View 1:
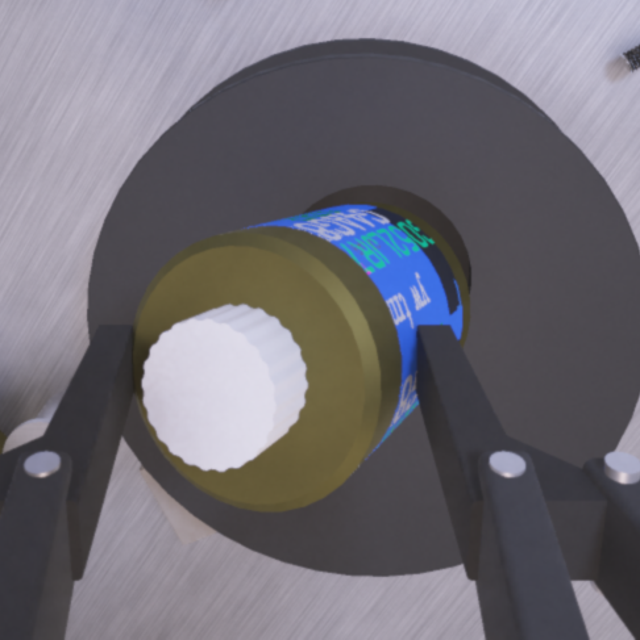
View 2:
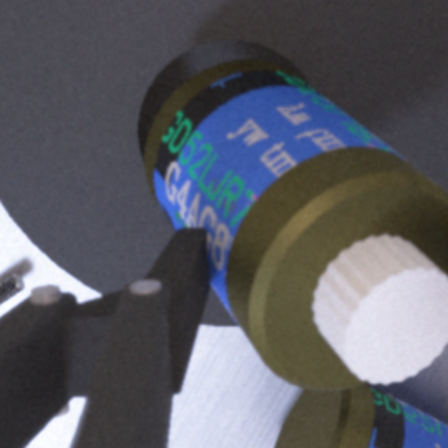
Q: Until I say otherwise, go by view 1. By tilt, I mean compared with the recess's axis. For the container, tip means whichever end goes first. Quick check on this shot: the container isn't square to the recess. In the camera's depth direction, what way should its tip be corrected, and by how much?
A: Toward the camera, 12°

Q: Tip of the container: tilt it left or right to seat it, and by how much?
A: Left by 18°

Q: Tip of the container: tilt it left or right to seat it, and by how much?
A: Left by 18°

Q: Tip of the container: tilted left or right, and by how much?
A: Right by 18°
